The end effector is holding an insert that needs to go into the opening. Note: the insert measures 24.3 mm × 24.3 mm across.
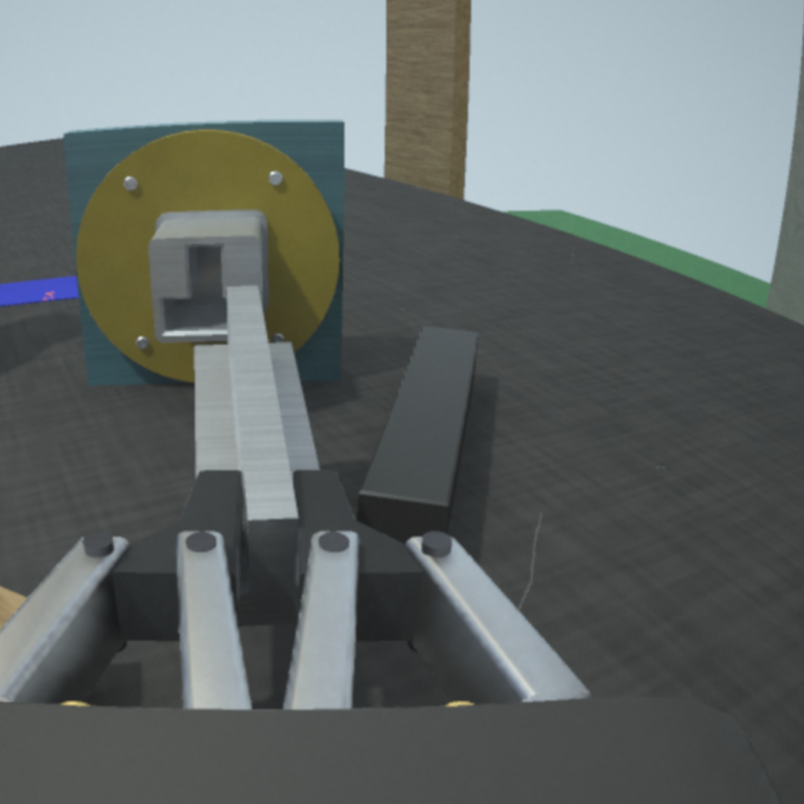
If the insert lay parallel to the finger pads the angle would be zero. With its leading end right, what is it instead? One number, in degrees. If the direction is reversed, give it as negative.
-5
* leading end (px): (242, 330)
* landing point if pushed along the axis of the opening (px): (246, 286)
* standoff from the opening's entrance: 40.3 mm
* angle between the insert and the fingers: 9°

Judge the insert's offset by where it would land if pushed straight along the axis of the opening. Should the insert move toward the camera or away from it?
away

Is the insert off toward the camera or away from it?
toward
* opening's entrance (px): (206, 290)

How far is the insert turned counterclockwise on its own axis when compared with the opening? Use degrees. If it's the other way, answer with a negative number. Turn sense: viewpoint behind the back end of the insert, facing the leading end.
-1

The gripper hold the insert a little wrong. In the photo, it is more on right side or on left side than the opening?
Right side

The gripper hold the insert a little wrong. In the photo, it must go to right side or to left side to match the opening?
Left side

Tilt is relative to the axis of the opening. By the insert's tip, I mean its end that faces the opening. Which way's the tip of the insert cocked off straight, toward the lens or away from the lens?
Toward
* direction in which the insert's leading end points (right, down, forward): [-0.08, -0.64, 0.77]
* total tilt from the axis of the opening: 9°
